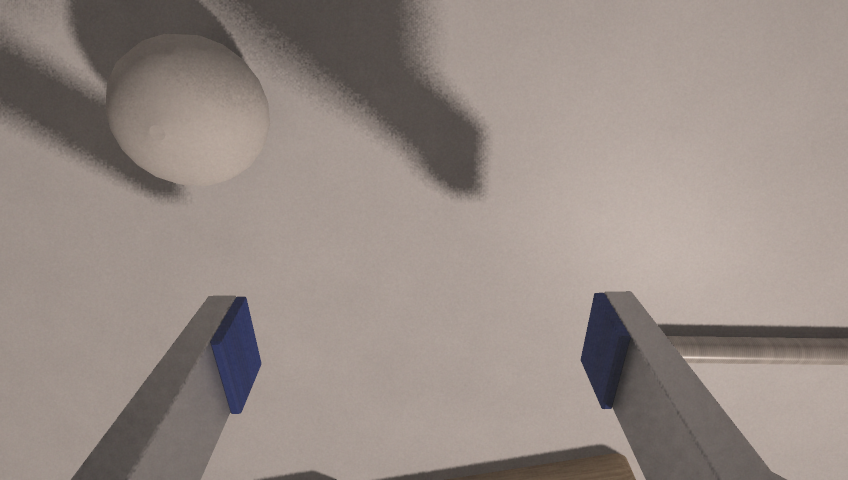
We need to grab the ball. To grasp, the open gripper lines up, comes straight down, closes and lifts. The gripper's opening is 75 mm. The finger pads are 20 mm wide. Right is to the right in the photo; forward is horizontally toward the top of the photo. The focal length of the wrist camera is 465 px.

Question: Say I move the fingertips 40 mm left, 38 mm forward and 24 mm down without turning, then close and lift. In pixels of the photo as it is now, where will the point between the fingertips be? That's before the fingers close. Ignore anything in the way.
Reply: [248, 136]

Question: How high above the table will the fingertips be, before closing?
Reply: 19 mm

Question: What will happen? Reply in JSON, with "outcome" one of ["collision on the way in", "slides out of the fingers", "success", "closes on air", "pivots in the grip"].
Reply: {"outcome": "success"}

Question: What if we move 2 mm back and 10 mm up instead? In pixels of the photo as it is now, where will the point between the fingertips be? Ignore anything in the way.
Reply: [421, 366]

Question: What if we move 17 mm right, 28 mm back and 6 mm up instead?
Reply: [490, 435]
